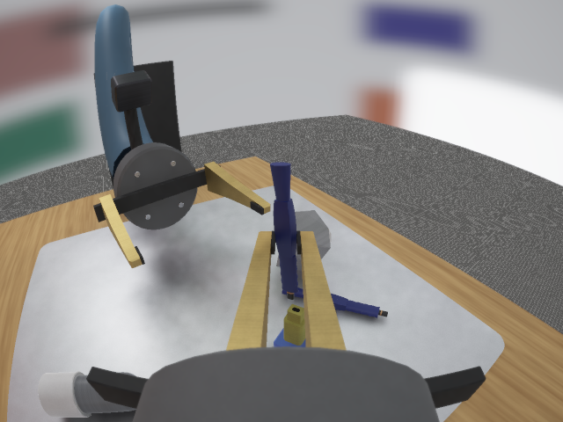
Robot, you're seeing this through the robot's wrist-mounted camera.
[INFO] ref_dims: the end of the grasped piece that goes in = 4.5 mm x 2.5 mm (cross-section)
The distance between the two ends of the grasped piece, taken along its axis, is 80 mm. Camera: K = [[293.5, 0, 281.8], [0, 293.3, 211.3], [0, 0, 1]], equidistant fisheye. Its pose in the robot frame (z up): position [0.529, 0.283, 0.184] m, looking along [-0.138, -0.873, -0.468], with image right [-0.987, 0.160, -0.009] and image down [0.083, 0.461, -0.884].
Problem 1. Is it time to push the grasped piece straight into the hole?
No. Tilt the grasped piece's tail end 4° right and 4° towards the camera, pivoting on its lower end. Shift the grasped piece 3 mm right and 6 mm towards the camera. Then push it straight in.

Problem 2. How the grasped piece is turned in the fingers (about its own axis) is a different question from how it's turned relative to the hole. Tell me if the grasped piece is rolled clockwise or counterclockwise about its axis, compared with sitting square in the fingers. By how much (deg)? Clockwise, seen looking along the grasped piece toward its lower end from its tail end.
Unclear from this view: somewhere between 53° clockwise and 10° clockwise. I'd look again from closer, or from another side.

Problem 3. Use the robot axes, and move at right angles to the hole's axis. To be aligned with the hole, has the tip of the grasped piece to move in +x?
no

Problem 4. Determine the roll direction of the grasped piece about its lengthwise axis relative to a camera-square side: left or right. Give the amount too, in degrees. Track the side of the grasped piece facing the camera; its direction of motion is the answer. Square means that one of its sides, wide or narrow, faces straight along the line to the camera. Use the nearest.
Unclear from this view: probably between 64° left and 21° left. A closer look or another angle would help.

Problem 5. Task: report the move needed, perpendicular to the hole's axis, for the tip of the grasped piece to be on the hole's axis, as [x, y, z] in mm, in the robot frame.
[-1.9, 6.8, 0.0]

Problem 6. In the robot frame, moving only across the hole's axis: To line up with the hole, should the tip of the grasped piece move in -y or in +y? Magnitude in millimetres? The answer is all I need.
+y, 7 mm

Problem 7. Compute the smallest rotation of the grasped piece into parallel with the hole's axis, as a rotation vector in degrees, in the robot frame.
[-5, -3, 0]
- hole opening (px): (296, 309)
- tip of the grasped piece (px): (290, 298)
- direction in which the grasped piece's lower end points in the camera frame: [0.07, 0.91, 0.40]
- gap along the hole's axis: 3 mm
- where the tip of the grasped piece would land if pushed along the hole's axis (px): (290, 302)
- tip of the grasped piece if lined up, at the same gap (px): (296, 305)
